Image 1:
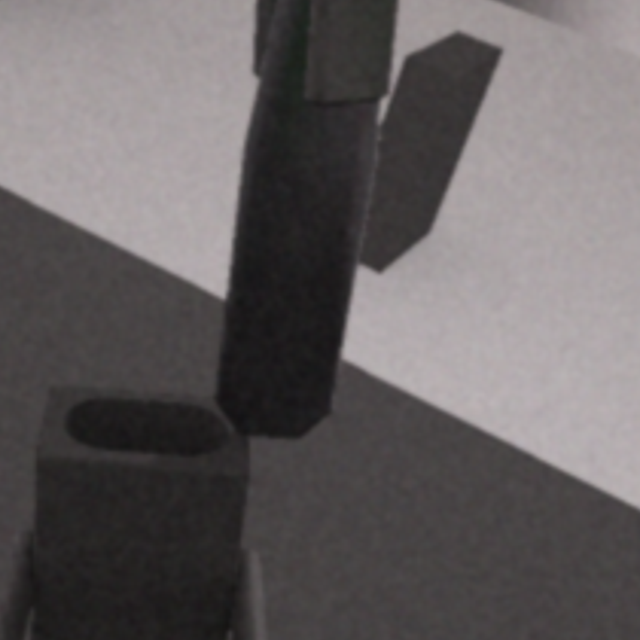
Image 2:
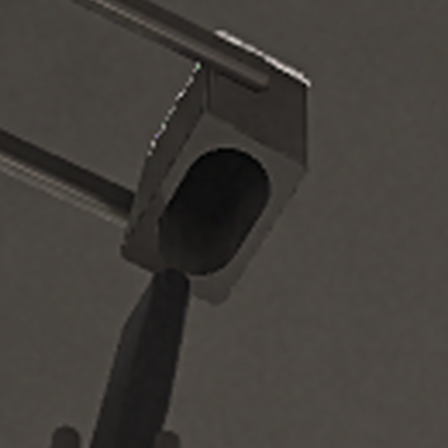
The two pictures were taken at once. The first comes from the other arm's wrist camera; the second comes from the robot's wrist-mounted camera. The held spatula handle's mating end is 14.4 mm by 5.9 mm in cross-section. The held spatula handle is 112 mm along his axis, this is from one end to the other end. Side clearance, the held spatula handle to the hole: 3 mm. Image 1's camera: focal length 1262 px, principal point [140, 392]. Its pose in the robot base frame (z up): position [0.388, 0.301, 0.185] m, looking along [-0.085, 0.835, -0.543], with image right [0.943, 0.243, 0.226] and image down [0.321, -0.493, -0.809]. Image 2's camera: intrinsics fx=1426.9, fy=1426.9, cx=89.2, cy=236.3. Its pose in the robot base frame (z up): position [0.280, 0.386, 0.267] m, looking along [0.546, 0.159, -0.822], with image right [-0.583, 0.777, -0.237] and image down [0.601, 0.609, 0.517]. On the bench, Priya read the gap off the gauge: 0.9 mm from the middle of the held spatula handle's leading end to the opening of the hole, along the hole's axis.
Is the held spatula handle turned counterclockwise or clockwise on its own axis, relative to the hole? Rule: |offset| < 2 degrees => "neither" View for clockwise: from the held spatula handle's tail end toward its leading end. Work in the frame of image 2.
neither
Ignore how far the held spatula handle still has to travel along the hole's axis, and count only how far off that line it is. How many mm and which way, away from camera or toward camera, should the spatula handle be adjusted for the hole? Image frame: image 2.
14.1 mm toward the camera.
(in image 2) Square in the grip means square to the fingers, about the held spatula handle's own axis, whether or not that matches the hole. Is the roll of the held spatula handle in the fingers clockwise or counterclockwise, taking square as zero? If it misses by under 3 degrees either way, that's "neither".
Clockwise
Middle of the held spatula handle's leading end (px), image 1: [269, 430]
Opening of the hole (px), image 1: [145, 426]
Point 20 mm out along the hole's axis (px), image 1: [157, 279]
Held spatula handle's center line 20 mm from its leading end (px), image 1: [290, 284]
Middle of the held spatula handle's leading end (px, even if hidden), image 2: [159, 298]
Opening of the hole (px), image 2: [211, 213]
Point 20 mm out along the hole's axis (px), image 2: [202, 275]
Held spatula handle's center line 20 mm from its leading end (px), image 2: [143, 366]
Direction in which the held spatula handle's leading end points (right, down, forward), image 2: [0.15, -0.41, 0.90]
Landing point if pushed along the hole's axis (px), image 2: [160, 295]
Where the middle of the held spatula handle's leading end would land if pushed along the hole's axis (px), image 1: [268, 436]
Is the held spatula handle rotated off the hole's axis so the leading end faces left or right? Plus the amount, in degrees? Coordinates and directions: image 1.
Left, 0.3 degrees
